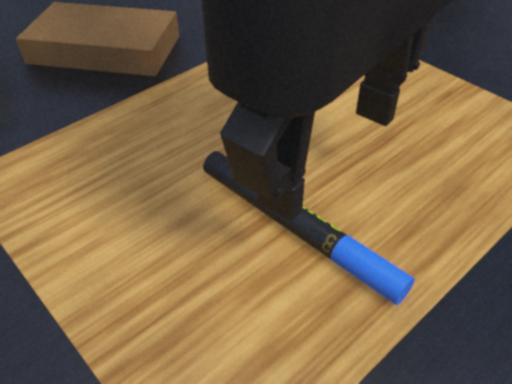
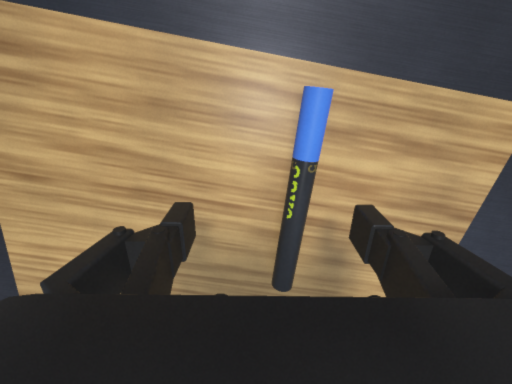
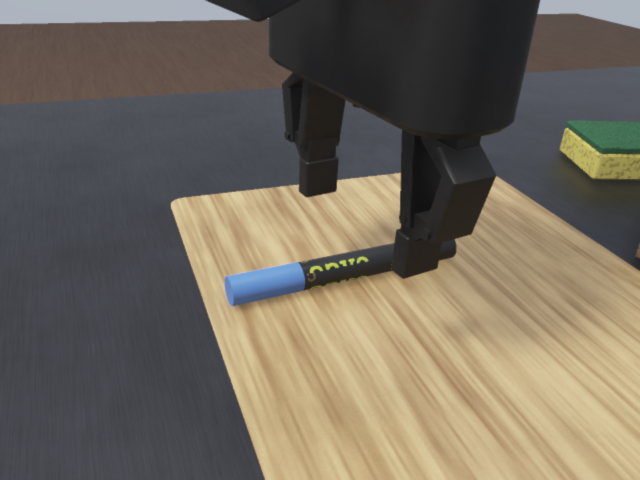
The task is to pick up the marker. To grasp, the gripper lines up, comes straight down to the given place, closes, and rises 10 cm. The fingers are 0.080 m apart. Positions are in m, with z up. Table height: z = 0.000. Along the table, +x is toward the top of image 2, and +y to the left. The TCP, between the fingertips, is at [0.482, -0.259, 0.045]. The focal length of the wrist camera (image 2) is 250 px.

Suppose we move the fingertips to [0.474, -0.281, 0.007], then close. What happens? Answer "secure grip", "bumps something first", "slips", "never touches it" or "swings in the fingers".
secure grip

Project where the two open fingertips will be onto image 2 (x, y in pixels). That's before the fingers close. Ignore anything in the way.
[241, 200] and [362, 202]

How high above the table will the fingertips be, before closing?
0.007 m
